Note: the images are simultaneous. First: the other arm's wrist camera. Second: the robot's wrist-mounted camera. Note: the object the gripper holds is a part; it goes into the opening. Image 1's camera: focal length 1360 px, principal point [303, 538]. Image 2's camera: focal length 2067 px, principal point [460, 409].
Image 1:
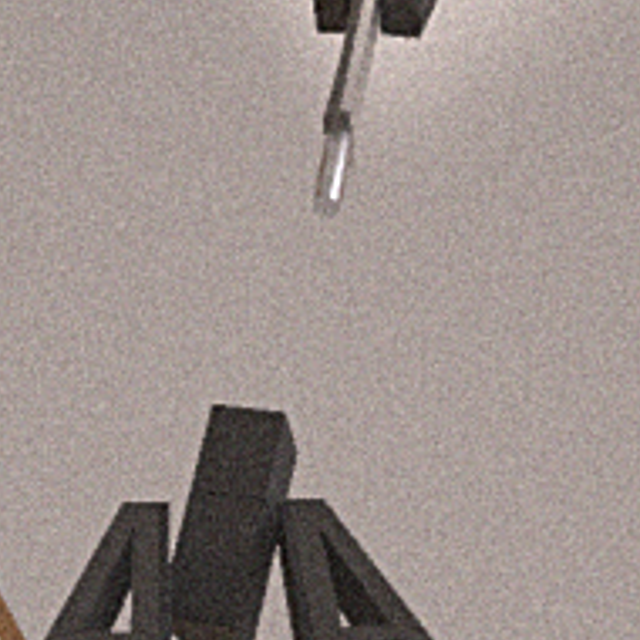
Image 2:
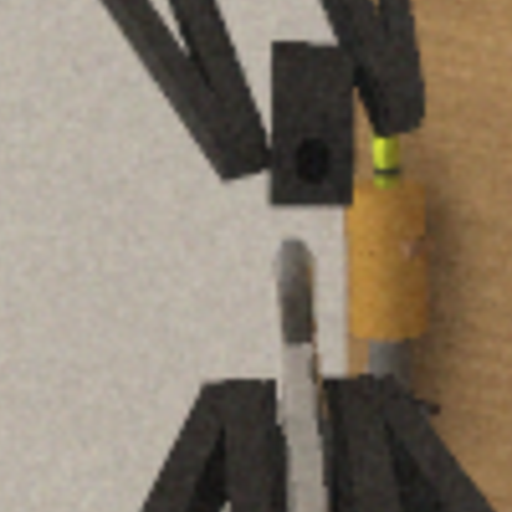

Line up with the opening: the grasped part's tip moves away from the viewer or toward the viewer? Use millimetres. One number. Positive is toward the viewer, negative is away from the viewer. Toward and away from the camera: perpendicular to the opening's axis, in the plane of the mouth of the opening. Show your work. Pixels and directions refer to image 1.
Image 1: leading end at [325, 206], opening at [256, 428]
Image 2: leading end at [291, 261], opening at [312, 161]
Let g be the gap along the axis, d the offset away from image 1's camera, and s the offset to the right in image 1
s ≈ 1.7 mm
In image 1 it looks 26.4 mm out along the axis: 0.9 g - 0.43 d = 26.4
In image 2 it looks 8.1 mm out along the axis: 0.33 g + 0.92 d + 0.19 s = 8.1
Solving: g = 28.5 mm, d = -1.8 mm
=> -1.8
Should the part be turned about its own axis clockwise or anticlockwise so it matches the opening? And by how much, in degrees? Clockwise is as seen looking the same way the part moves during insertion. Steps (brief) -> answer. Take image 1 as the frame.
Across its leading end, its midline runs from [312, 205] to [338, 208]
Matched to the opening, that would run from [312, 206] to [338, 207]
So it's rolled about 2° anticlockwise
=> 2° clockwise
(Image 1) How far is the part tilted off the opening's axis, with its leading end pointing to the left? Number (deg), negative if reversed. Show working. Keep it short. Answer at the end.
Leading end at [325, 206]
20 mm back along its center line: [354, 68]
If it were straight, that would be at [358, 69]
The difference has a component of 3.9 px to the left
At about 8.38 px/mm, that's 3.9 / 8.38 = 0.5 mm
Its rear end leans asin(0.5 / 20) = 1° that way, so its leading end points to the right
=> -1
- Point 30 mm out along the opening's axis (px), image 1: [311, 200]
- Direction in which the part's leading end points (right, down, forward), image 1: [-0.18, 0.91, -0.36]
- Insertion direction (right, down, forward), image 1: [-0.20, 0.91, -0.36]
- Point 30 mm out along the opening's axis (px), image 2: [317, 284]
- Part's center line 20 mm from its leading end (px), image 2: [298, 364]
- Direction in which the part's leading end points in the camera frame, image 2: [-0.10, -0.44, 0.89]
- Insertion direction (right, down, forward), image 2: [-0.08, -0.44, 0.89]
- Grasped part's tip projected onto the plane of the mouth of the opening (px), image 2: [289, 147]
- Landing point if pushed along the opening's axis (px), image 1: [273, 425]
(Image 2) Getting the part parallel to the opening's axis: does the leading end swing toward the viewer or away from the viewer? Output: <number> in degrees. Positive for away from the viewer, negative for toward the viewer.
0
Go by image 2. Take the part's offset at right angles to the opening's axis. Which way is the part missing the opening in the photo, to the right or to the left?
It's missing it to the left.
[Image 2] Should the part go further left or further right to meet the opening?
right
